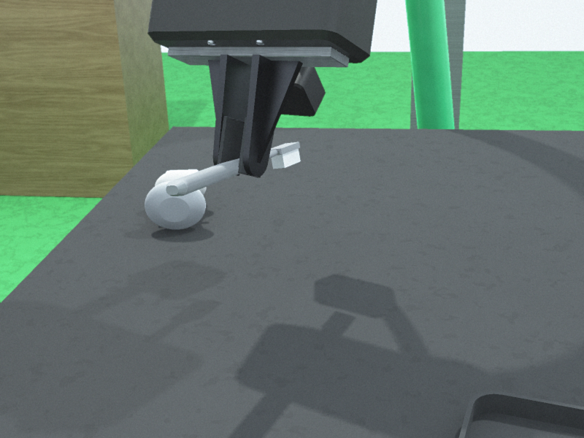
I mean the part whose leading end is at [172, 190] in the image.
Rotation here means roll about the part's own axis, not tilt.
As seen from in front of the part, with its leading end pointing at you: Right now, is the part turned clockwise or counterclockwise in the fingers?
Counterclockwise
